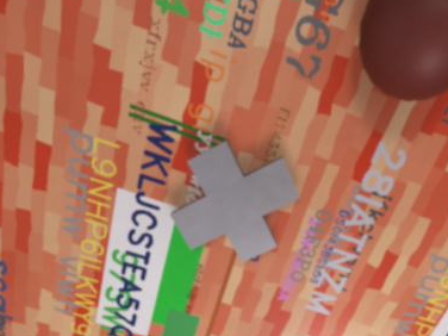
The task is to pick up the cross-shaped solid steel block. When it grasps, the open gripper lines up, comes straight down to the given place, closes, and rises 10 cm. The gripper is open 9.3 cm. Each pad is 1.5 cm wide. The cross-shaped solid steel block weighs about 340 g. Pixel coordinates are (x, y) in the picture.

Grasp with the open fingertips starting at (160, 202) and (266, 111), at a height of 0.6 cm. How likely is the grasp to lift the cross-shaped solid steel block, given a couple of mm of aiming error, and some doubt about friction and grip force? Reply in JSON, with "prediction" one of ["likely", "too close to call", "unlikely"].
{"prediction": "too close to call"}
